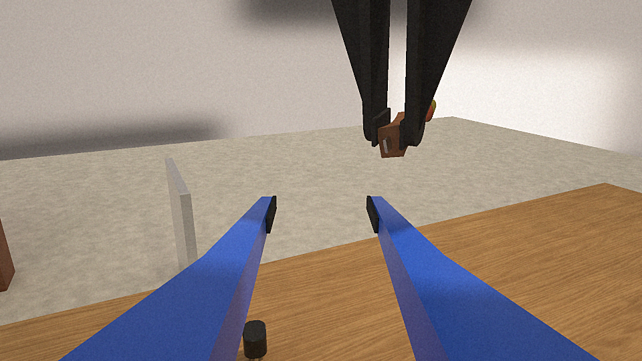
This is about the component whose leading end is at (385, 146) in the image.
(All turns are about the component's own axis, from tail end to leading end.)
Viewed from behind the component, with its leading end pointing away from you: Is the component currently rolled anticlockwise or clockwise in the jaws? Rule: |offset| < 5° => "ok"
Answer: Clockwise
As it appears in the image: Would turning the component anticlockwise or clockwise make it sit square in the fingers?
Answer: Clockwise
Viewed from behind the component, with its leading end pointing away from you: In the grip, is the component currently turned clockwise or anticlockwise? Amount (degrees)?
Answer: Clockwise, 12°
